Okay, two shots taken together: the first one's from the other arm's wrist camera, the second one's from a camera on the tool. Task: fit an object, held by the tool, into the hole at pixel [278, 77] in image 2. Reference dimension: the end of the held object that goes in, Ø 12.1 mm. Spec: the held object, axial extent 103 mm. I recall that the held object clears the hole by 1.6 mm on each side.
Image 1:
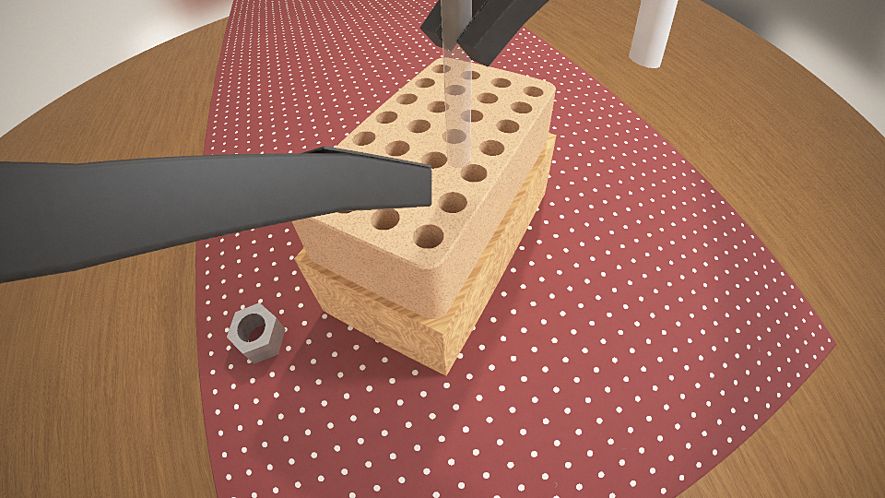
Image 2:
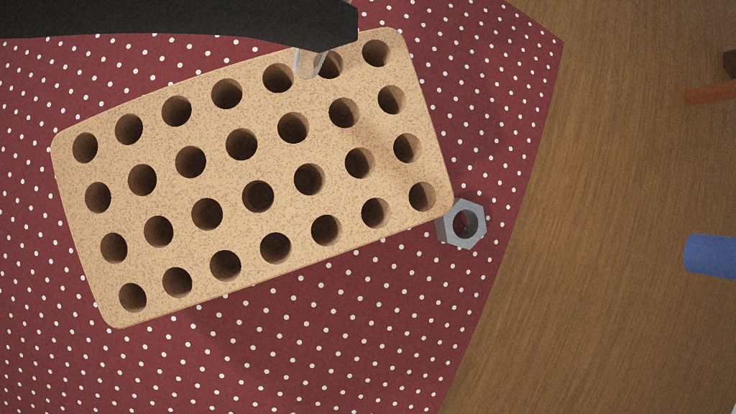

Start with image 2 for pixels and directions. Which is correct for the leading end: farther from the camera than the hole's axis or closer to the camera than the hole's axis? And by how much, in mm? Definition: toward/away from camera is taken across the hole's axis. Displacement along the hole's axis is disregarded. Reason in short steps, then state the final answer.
Image 2: leading end at (306, 67), hole at (278, 77)
Image 1: leading end at (458, 161), hole at (473, 172)
Let g be the gap along the axis, d the offset away from image 2's camera, and s the offset to the right in image 2
s ≈ 11.8 mm
In image 2 it looks 5.6 mm out along the axis: 0.29 g + 0.95 d - 0.1 s = 5.6
In image 1 it looks 6.0 mm out along the axis: 0.74 g - 0.52 d - 0.42 s = 6.0
Solving: g = 16.3 mm, d = 2.2 mm
So: 2.2 mm farther

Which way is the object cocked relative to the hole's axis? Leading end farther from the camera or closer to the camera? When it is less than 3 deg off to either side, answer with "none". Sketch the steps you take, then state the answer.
If it were straight, the object would be seen about 19° from end-on
It's seen about 19° from end-on
Its top leans 19 - 19 = 0°
So: none
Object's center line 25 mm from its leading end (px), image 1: (458, 121)
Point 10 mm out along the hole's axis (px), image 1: (474, 159)
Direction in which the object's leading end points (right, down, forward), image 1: [0.04, 0.60, 0.80]
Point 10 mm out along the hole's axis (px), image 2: (278, 71)
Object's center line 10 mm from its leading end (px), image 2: (308, 59)
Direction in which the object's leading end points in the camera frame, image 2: [-0.25, -0.03, 0.97]
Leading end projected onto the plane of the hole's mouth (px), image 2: (303, 77)
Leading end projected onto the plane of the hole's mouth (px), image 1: (459, 183)

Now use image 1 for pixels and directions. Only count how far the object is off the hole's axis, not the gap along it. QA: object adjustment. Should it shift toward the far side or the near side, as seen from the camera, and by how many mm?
Far side, 9.0 mm

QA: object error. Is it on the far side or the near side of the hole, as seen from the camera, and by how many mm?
Near side, 9.0 mm
